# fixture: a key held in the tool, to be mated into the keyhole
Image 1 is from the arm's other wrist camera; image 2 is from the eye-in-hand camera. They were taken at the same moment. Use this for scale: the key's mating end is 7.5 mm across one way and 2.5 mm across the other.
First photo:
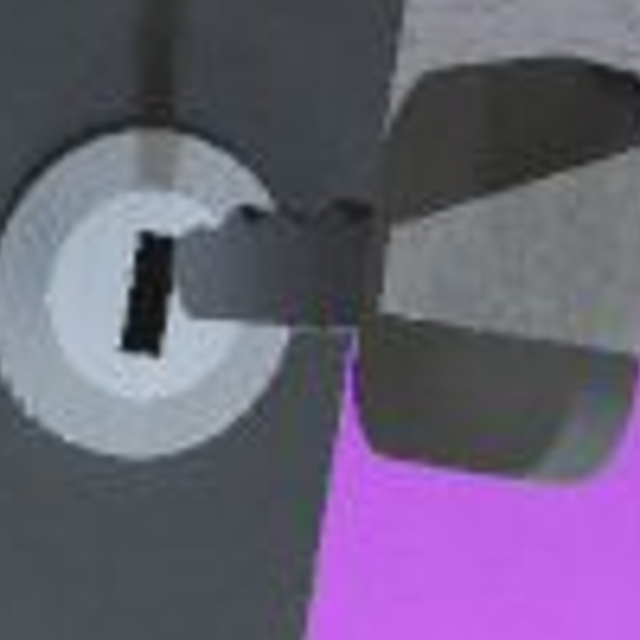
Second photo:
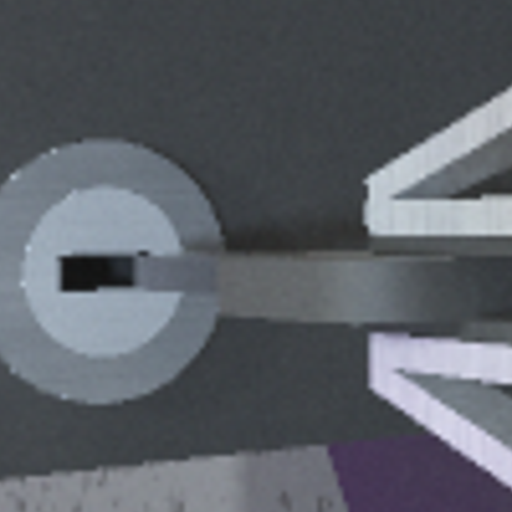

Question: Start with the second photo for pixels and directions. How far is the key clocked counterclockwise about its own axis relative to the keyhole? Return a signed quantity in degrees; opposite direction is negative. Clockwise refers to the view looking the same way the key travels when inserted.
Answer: 0.0
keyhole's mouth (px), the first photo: (150, 294)
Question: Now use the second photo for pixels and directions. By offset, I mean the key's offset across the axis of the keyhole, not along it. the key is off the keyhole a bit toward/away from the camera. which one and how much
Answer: away, 3 mm
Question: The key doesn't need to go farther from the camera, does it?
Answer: No, it doesn't.
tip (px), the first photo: (191, 258)
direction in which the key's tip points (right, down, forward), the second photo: [-0.58, 0.01, 0.82]
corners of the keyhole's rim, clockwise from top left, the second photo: (57, 255), (152, 251), (152, 287), (58, 292)
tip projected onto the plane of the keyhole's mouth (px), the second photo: (136, 269)
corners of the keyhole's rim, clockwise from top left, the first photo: (139, 229), (180, 236), (160, 358), (118, 352)
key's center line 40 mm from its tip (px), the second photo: (460, 283)
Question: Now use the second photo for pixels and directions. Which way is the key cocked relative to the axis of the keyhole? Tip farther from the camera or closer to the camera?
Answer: closer
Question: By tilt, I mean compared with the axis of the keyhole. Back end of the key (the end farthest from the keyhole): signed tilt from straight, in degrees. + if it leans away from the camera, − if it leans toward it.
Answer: 2.5°
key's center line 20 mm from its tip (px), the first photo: (350, 263)
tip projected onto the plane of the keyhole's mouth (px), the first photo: (155, 253)
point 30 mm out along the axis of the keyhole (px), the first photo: (383, 333)
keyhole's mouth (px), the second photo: (105, 271)
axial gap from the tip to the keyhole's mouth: 5 mm
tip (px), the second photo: (163, 270)
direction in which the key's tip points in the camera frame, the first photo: [-0.58, 0.01, 0.82]
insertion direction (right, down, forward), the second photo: [-0.54, 0.01, 0.84]
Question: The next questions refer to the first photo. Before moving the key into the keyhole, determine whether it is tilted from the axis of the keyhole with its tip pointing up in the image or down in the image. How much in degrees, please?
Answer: down, 2.5 deg
